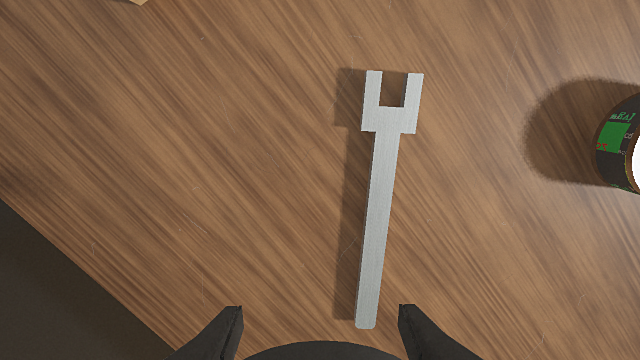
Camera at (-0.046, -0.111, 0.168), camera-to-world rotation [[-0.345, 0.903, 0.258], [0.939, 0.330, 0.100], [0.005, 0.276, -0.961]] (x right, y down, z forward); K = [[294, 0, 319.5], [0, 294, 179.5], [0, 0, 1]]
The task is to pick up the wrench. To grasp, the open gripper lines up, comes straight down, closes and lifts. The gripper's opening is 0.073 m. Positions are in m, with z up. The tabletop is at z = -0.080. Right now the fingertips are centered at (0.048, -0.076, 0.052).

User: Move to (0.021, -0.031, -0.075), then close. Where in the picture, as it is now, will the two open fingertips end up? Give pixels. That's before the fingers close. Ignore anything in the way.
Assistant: (335, 203) and (419, 202)

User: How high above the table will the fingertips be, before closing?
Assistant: 0.005 m

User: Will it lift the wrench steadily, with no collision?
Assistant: Yes.

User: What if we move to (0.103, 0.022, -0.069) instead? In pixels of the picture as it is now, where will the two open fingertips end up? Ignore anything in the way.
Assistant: (358, 299) and (435, 298)

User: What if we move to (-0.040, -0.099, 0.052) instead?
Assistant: (247, 120) and (436, 118)
